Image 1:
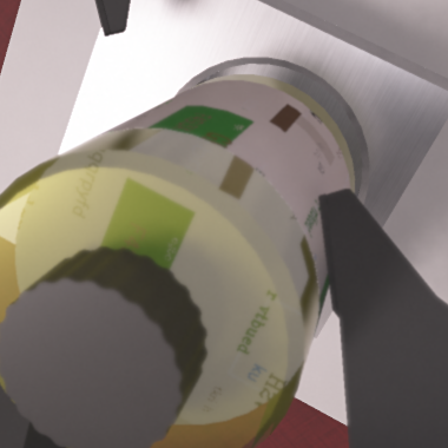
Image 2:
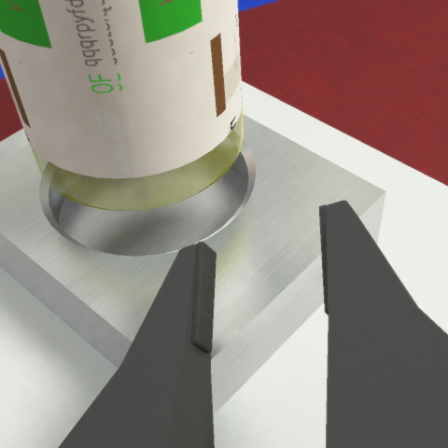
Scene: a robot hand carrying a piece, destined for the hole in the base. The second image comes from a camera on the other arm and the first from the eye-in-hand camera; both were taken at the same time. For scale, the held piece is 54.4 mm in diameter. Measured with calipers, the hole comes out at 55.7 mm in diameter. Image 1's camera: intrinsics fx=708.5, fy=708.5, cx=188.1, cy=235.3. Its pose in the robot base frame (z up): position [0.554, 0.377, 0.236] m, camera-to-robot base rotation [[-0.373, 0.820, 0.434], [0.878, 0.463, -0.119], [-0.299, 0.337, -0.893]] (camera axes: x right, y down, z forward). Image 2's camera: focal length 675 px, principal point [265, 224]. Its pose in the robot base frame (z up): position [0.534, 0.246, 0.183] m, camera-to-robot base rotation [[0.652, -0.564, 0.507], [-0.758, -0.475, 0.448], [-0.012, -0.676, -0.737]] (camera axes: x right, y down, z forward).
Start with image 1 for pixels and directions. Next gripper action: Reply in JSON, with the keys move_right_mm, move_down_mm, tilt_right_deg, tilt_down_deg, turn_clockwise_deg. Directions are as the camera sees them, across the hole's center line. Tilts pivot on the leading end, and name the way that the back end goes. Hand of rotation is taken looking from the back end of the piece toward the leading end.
{"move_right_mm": -0.2, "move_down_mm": 0.1, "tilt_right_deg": 0, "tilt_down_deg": 0, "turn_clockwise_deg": 0}

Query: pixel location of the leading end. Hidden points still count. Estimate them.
[246, 181]

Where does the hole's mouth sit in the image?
[255, 169]

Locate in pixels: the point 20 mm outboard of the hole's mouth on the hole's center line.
[238, 190]

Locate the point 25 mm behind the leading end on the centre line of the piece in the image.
[221, 211]

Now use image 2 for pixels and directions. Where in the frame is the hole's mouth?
[148, 174]

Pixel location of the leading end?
[141, 141]

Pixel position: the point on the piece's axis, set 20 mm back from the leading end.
[129, 79]

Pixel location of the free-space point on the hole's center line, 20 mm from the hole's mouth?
[137, 117]

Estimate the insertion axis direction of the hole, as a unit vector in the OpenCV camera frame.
[0.01, 0.68, 0.74]

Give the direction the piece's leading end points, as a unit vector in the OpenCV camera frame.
[0.01, 0.67, 0.74]

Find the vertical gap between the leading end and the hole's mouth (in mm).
11.9

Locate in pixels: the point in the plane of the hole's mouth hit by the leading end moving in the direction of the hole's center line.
[147, 174]

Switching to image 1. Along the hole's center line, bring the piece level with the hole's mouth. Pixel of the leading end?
[256, 169]
